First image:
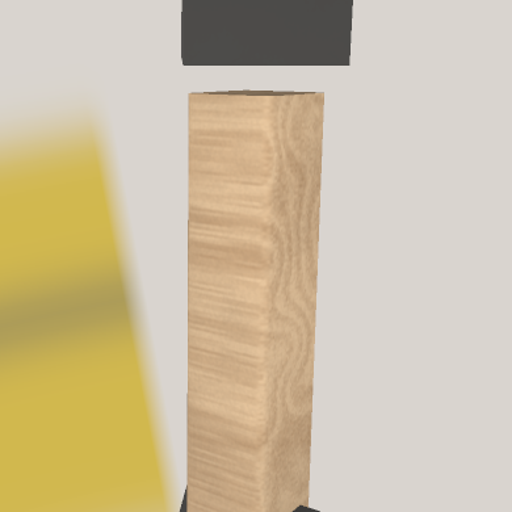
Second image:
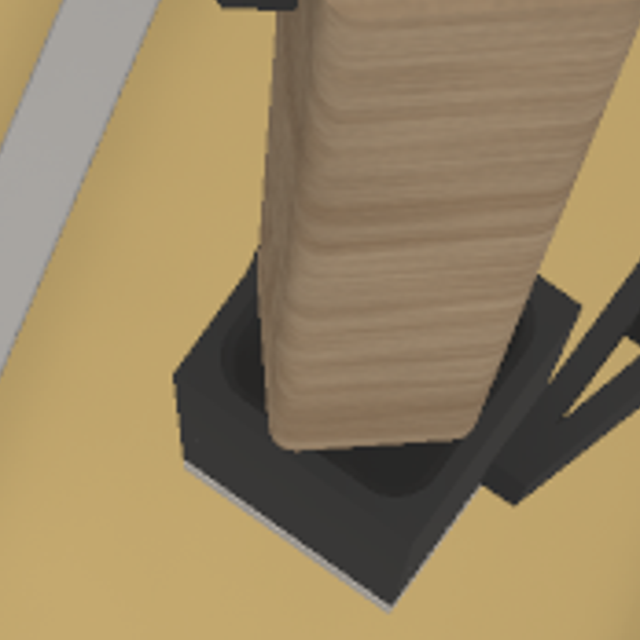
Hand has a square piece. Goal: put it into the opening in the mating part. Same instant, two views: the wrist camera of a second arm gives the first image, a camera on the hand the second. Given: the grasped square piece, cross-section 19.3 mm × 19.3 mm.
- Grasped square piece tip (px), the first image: (256, 92)
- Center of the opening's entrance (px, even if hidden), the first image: (258, 61)
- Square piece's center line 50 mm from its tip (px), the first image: (251, 350)
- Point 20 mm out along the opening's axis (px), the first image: (256, 171)
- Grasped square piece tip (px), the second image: (367, 342)
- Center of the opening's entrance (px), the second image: (378, 340)
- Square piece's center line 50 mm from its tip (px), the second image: (412, 142)
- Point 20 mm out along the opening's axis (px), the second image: (389, 279)
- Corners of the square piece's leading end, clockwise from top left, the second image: (254, 246), (462, 231), (479, 437), (270, 452)
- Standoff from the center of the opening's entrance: 5.8 mm
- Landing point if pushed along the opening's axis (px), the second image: (364, 358)
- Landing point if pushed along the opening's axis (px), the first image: (257, 60)

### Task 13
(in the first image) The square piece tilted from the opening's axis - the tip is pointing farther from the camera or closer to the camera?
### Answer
Farther

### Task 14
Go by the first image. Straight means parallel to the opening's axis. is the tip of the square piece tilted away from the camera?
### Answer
yes

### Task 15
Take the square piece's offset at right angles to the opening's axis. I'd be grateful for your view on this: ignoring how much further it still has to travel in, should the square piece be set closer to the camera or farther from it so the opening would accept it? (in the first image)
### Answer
closer

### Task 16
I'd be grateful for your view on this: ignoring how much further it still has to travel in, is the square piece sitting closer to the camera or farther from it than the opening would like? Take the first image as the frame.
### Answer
farther

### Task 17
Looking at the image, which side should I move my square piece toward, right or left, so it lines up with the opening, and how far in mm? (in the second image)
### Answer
Right, 1.3 mm
